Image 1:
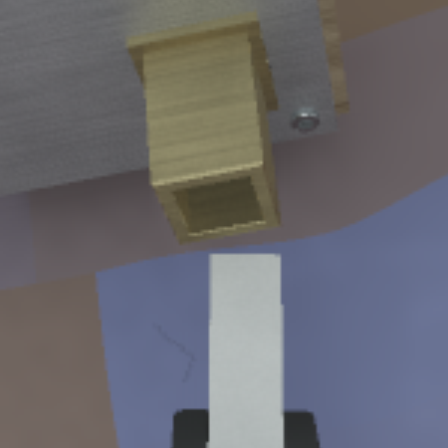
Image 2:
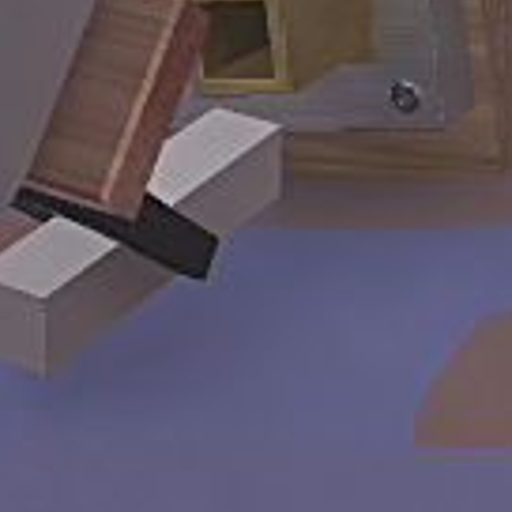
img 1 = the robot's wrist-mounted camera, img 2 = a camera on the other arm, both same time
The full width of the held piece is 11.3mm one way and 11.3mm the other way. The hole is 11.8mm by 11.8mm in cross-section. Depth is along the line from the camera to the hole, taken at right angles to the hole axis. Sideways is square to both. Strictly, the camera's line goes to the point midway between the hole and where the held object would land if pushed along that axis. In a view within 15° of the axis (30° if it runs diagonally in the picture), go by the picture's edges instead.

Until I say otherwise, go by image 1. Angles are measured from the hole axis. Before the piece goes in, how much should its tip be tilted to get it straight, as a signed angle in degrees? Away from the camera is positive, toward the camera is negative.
+7°
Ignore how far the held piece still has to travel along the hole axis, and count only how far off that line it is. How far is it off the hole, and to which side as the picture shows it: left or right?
2.9 mm to the right
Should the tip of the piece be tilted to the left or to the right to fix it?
The tip should be tilted to the left.
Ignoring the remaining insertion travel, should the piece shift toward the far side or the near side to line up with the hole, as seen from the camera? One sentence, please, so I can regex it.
It should shift toward the near side.
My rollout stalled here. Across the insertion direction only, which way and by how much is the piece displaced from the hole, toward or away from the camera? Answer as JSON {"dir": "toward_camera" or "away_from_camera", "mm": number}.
{"dir": "away_from_camera", "mm": 16.2}
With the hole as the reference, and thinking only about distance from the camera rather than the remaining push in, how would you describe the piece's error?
Further from the camera than the target
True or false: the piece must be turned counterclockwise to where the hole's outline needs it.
True
